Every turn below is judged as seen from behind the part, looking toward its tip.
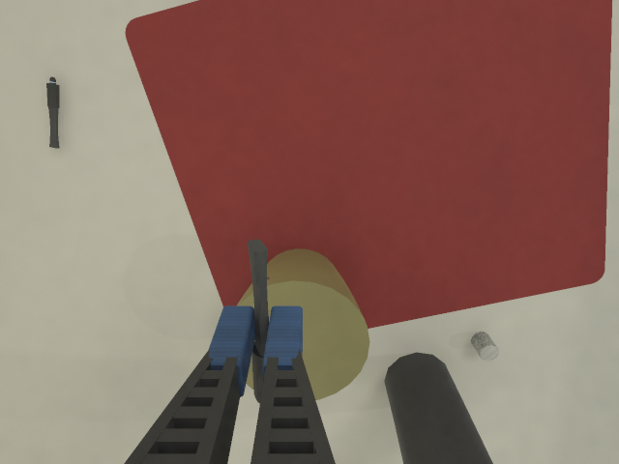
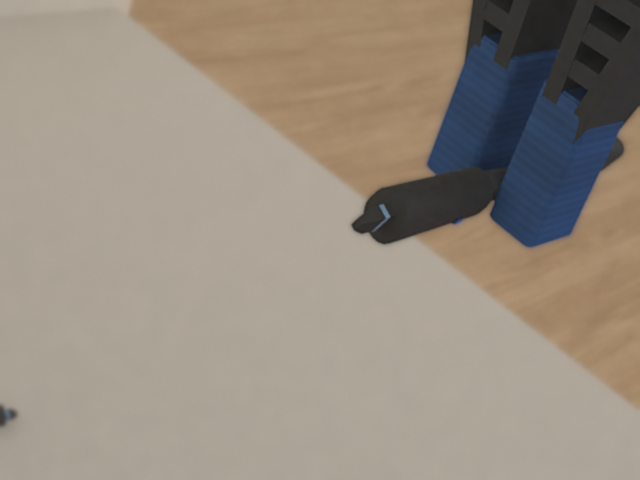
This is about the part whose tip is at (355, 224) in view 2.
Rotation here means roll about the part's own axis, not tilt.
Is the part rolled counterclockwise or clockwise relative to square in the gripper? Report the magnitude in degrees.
counterclockwise, 25.3 degrees
